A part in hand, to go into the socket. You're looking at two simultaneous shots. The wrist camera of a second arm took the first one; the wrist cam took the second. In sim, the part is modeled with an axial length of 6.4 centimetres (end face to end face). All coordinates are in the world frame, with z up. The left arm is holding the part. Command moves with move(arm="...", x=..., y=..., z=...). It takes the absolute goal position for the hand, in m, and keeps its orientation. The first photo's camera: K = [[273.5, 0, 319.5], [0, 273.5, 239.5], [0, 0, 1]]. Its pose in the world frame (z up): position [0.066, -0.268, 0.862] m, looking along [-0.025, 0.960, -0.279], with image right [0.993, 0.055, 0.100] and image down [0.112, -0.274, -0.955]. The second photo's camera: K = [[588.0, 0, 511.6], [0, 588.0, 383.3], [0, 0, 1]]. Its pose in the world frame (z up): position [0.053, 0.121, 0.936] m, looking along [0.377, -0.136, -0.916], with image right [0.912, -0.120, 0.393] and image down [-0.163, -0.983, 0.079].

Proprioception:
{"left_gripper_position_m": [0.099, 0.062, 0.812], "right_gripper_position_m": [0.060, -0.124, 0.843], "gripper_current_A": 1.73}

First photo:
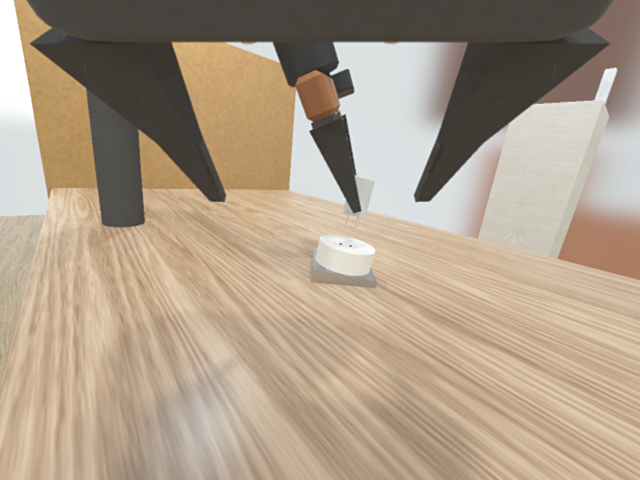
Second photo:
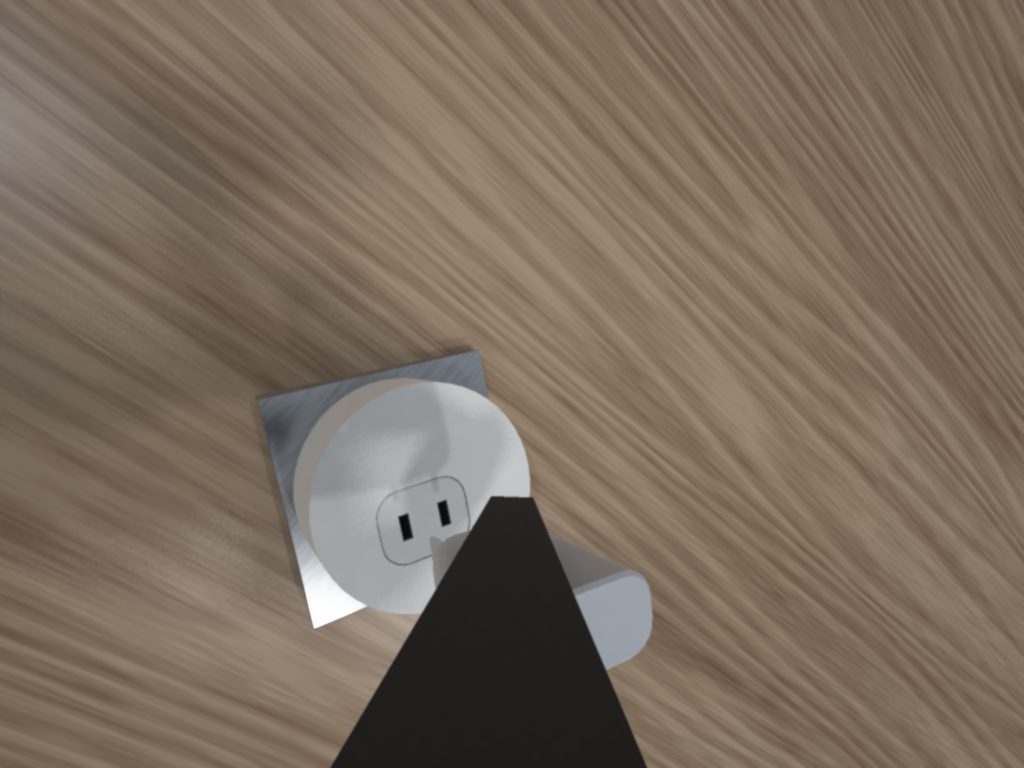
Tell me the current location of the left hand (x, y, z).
[0.099, 0.062, 0.812]
